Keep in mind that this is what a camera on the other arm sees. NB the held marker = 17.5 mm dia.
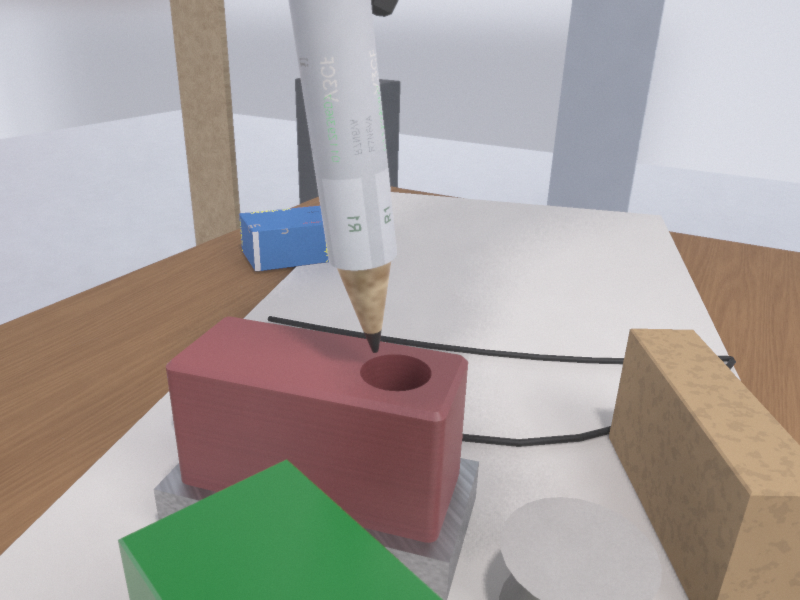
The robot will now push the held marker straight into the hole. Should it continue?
No. Tilt the held marker's back end 7° right, pivoting on its bottom. Move the held marker 5.7 mm right and 2.7 mm towards the camera. Then guide it straight in.
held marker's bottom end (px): [375, 351]
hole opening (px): [395, 371]
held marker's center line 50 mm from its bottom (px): [352, 172]
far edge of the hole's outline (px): [395, 354]
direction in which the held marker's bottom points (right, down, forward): [0.09, 0.89, 0.44]
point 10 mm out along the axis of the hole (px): [396, 339]
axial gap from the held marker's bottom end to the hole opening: 4.8 mm
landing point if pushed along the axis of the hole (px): [375, 366]
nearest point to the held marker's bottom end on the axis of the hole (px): [396, 356]
